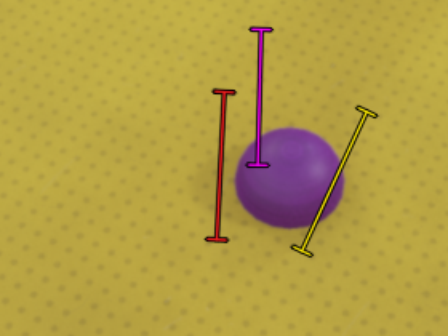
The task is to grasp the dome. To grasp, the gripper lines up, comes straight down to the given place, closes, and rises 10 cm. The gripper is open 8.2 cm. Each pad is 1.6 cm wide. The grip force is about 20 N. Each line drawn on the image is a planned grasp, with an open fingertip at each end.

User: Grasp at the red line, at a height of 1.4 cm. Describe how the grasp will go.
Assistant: The fingers miss it, and close on air.
